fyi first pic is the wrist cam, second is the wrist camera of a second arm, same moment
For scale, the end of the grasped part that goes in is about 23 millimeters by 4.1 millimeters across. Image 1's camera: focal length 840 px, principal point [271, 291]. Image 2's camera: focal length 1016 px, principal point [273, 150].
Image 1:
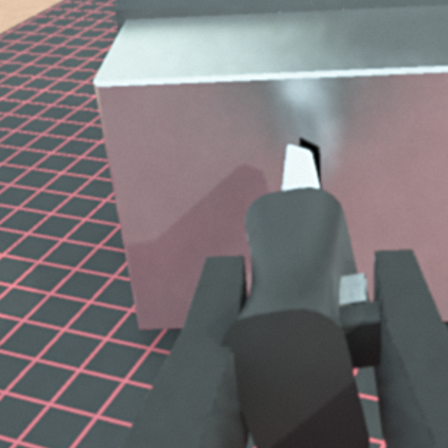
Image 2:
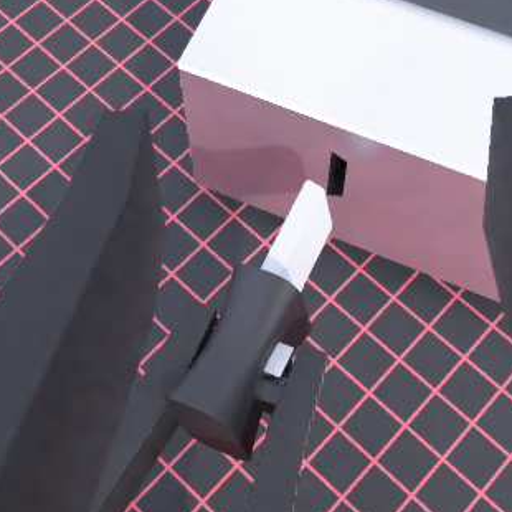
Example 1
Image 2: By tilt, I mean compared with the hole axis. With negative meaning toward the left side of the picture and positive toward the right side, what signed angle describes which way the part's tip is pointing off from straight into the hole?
+2°
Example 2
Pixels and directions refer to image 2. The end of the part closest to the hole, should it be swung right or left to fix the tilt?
It should be swung left.
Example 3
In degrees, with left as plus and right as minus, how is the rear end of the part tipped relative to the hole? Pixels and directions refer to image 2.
+2°
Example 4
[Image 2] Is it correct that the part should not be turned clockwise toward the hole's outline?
No
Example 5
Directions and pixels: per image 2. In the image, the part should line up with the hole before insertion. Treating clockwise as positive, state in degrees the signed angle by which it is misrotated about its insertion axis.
-11°
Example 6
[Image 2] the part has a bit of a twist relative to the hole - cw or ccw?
ccw
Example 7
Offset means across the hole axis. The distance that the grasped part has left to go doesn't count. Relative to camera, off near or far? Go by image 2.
Near
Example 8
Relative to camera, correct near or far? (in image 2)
Far
